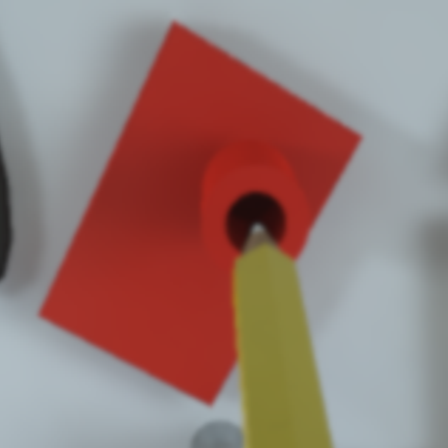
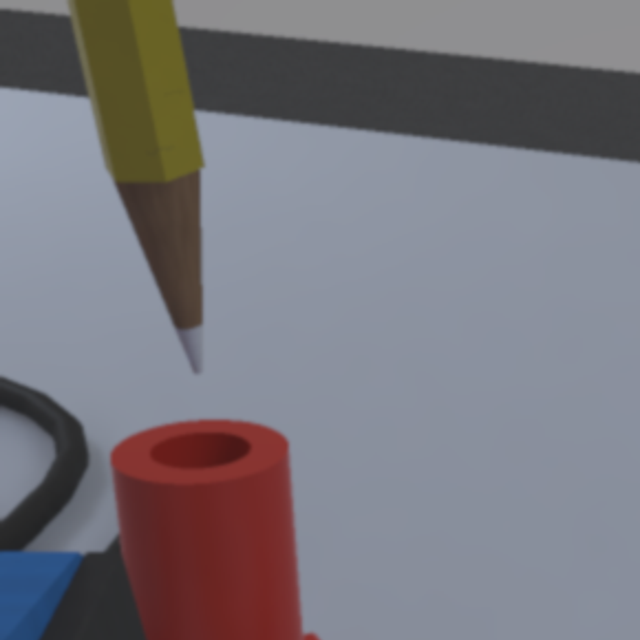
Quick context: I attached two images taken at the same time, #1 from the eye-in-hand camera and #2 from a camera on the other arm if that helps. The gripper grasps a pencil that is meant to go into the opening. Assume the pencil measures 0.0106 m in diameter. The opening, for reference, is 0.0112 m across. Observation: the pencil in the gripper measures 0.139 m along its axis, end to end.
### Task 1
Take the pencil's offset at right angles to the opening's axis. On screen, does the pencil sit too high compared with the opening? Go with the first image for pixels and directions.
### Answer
Yes

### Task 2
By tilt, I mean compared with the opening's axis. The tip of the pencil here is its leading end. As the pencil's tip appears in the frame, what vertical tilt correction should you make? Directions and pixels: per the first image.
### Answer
Tip tilted down
